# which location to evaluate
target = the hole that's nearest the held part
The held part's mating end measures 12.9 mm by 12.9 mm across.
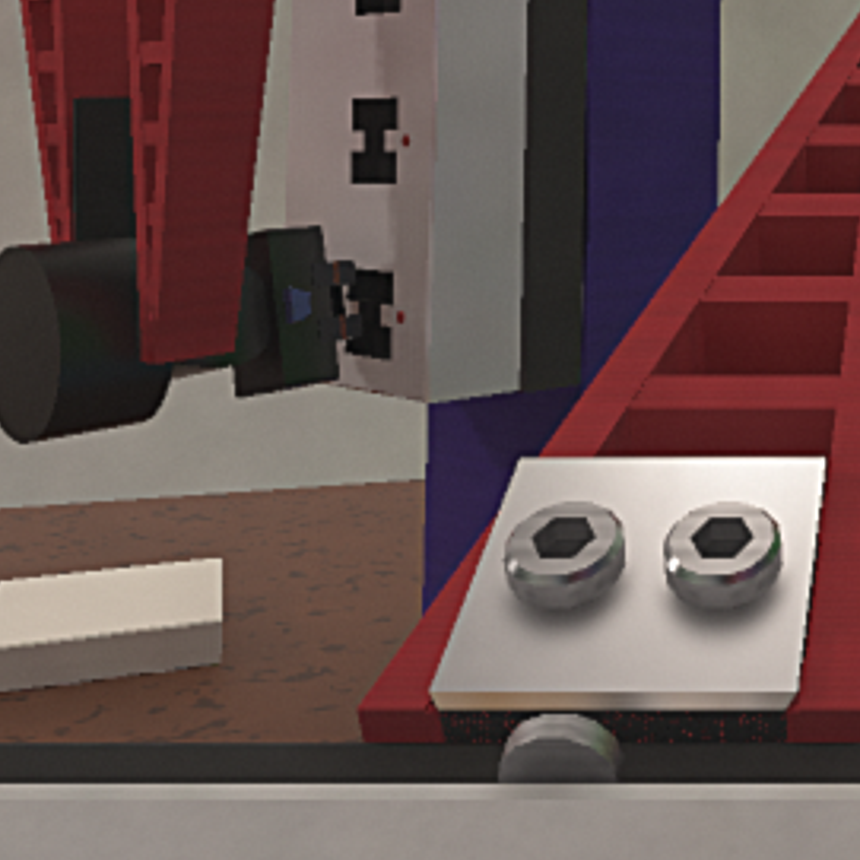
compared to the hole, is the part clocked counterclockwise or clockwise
counterclockwise
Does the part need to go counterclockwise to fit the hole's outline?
No
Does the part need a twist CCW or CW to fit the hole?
It needs a 12° twist CW.
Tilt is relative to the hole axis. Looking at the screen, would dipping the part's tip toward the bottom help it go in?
Yes
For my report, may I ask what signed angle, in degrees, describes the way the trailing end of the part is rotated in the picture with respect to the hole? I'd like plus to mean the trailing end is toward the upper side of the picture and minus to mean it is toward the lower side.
-2°
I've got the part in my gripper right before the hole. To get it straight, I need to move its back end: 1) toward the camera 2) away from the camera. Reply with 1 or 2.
2
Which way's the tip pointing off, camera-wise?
Away from the camera.
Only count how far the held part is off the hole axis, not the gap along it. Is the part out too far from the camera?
Yes
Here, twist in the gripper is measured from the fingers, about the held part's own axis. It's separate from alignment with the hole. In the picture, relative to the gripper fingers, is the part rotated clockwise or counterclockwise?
It's rotated counterclockwise.
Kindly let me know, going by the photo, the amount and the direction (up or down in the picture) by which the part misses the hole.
Up, 2.1 mm
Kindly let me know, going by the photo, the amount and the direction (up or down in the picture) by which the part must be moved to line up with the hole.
Down, 2.1 mm
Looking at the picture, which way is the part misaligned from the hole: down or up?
Up
